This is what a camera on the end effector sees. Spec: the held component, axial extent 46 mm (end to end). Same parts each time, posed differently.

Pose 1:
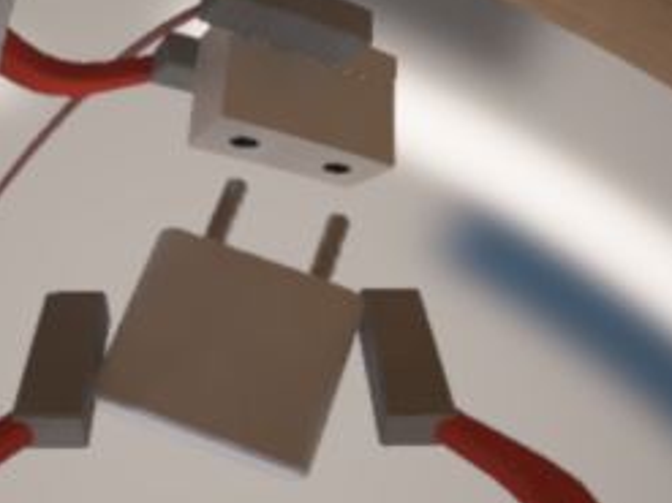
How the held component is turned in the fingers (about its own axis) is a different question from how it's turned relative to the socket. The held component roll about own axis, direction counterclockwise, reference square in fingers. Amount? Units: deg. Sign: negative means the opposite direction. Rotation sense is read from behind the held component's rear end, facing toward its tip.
-3

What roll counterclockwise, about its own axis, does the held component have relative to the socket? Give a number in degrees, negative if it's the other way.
24
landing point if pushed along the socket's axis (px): [292, 155]

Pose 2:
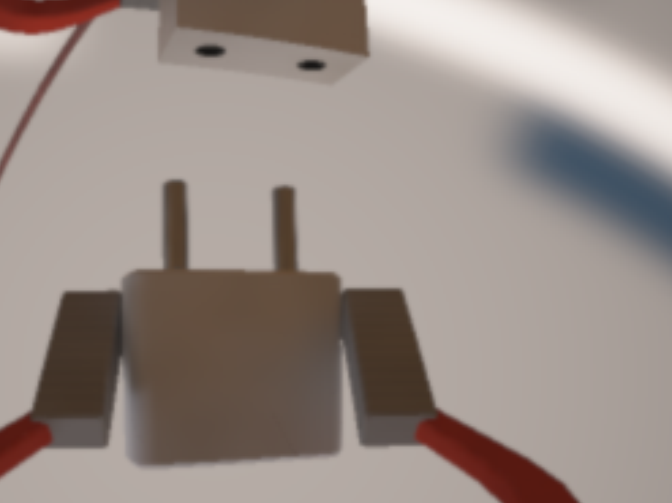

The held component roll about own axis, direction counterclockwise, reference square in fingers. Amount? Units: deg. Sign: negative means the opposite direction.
-17

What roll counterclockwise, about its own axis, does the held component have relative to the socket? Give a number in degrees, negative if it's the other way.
0
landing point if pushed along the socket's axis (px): [231, 53]

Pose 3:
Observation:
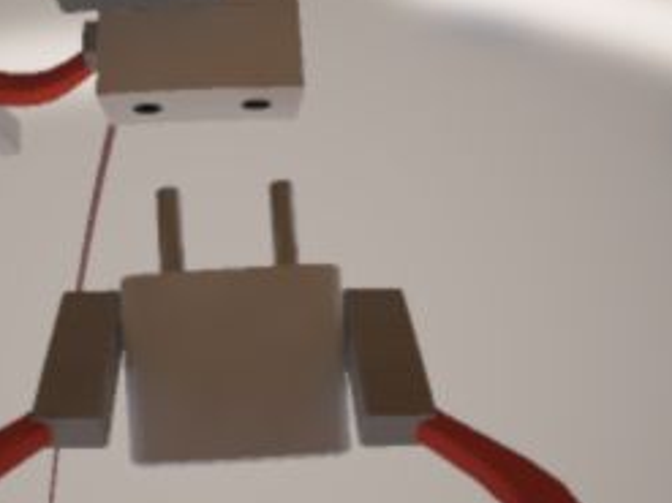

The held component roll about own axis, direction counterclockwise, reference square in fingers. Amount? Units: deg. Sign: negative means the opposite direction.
0

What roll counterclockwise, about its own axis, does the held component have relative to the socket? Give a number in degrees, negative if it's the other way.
0
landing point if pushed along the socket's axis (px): [222, 103]

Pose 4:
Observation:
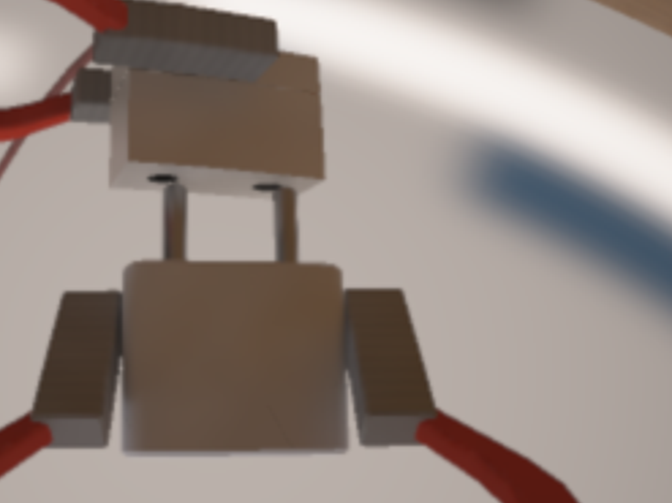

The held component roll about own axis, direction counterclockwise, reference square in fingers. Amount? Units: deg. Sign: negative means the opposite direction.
-6

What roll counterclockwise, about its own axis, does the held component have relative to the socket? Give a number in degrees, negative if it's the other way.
15
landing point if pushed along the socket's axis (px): [230, 182]

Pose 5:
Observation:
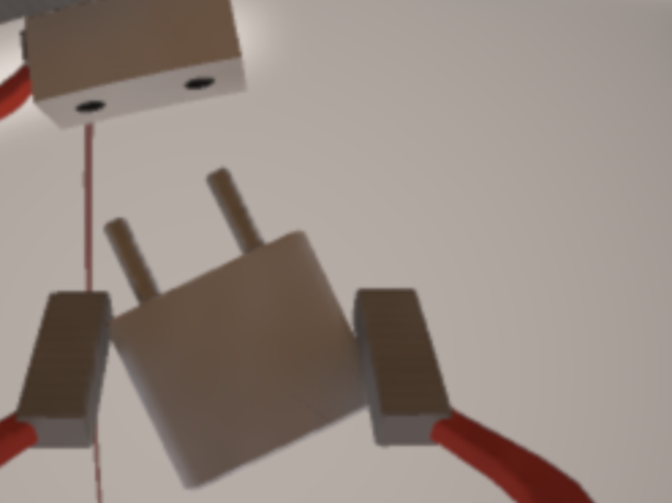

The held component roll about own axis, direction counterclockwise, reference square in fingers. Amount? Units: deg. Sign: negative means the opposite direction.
-1

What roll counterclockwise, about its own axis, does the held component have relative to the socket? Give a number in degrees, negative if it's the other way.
-4
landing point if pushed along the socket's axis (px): [148, 98]

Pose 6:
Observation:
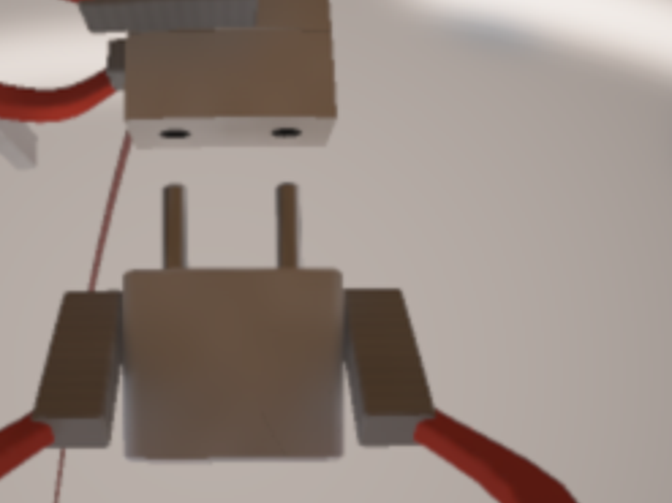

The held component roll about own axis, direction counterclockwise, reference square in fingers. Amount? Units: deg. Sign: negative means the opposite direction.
0

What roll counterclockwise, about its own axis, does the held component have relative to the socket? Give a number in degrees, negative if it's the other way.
0
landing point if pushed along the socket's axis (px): [230, 133]
